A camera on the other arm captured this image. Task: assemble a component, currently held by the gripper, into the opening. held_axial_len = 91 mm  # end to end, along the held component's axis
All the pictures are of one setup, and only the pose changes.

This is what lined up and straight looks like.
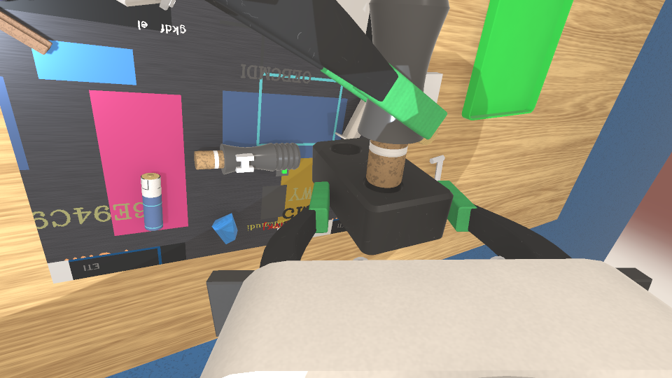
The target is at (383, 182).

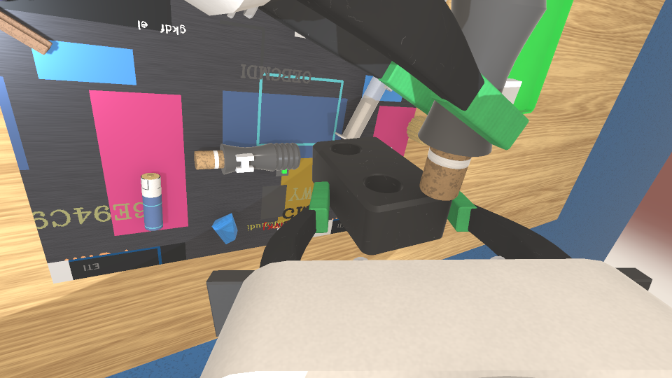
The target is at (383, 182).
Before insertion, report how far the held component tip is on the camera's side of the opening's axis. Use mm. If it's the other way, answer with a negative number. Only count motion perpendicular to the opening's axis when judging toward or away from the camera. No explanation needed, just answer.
4
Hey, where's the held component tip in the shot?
(438, 190)

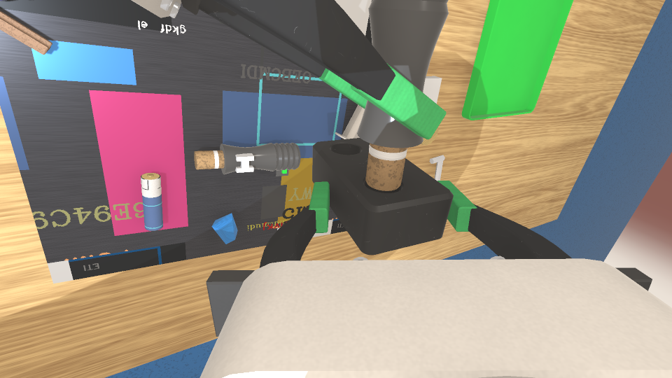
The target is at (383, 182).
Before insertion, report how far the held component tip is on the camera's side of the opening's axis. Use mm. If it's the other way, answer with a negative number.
0
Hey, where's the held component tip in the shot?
(383, 182)

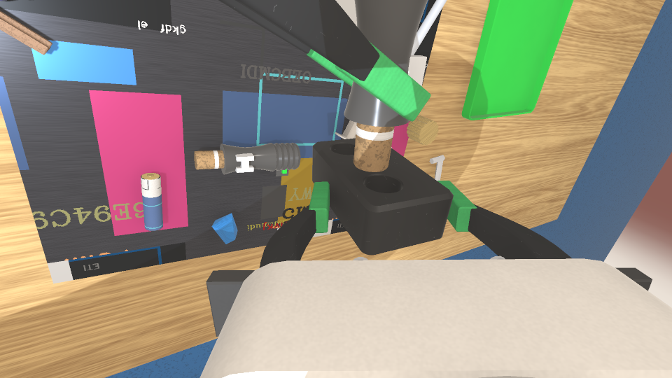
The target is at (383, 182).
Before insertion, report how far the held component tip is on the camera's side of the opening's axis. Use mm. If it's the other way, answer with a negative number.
-3
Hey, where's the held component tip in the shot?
(370, 164)
